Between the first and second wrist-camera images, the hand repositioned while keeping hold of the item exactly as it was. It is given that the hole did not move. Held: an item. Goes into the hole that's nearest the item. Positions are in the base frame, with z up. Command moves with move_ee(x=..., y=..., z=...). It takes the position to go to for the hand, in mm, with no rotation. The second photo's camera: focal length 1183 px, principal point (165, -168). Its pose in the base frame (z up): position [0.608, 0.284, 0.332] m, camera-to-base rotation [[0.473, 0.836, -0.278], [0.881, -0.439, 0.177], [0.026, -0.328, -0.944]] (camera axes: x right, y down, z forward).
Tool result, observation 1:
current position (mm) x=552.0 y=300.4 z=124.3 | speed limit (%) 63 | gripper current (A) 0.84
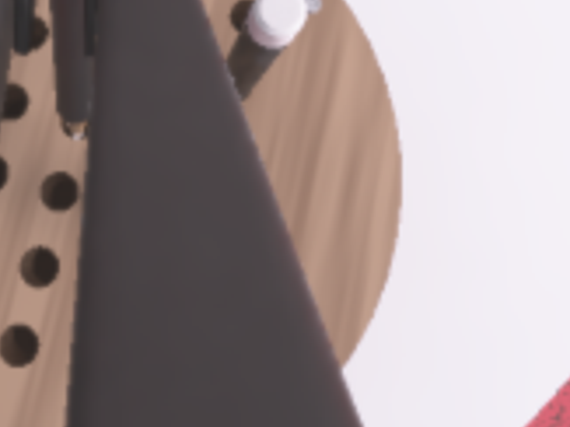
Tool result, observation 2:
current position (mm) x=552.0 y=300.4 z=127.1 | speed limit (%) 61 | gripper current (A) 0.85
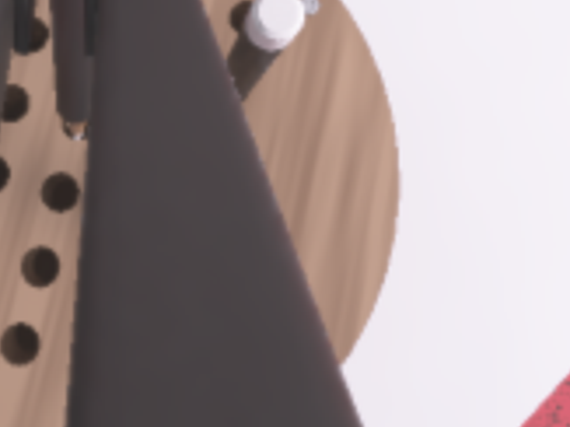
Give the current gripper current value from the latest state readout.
0.85 A

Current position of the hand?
x=552.0 y=300.4 z=127.1

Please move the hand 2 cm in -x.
move_ee(x=532.0, y=300.4, z=127.1)
